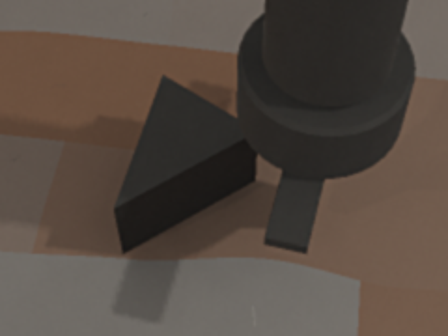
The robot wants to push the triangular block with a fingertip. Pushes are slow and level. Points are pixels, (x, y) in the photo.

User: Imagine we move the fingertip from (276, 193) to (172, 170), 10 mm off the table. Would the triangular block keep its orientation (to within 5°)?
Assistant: No
